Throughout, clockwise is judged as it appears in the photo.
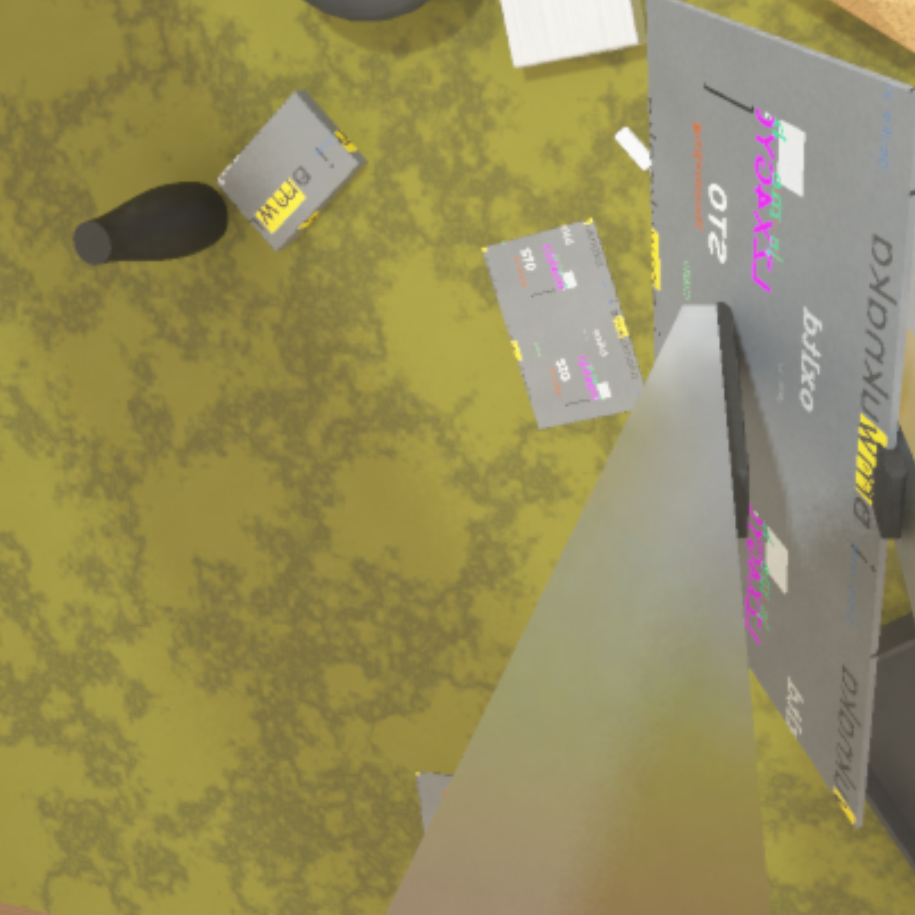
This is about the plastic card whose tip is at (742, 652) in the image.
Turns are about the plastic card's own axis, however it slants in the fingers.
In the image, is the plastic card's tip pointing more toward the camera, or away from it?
away
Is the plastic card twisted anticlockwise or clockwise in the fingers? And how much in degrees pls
25.4 degrees anticlockwise
